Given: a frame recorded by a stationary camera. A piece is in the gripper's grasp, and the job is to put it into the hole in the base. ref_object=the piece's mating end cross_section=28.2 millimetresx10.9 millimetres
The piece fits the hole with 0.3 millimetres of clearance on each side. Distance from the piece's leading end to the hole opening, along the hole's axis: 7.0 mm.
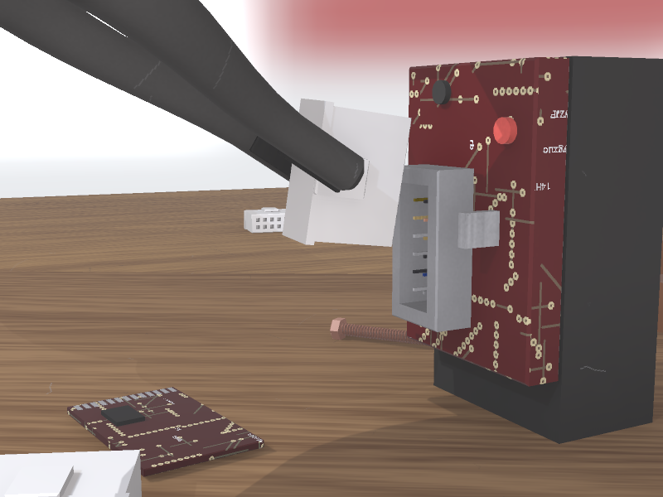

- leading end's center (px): (389, 180)
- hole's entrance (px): (413, 246)
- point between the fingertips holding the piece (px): (330, 174)
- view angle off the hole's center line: 57.2 degrees
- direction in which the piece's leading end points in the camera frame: [0.87, 0.06, 0.49]
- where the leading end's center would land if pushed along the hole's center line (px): (415, 178)
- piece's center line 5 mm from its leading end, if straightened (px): (369, 180)

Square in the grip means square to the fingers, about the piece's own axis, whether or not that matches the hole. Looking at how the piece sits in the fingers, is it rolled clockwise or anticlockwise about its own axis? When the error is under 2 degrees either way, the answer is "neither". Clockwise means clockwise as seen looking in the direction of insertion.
clockwise

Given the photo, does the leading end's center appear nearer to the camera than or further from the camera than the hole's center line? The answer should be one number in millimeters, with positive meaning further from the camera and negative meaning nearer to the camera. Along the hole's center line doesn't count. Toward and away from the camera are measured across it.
-2.8

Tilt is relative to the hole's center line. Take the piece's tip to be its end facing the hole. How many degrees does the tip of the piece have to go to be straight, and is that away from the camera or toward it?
1.6°, toward the camera

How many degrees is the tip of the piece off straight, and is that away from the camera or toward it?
1.6°, away from the camera

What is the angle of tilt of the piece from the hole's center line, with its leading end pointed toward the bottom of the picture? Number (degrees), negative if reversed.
7.6

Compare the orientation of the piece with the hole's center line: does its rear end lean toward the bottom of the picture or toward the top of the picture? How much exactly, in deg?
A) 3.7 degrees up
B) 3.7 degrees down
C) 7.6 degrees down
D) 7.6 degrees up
D

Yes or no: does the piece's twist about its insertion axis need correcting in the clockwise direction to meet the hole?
No
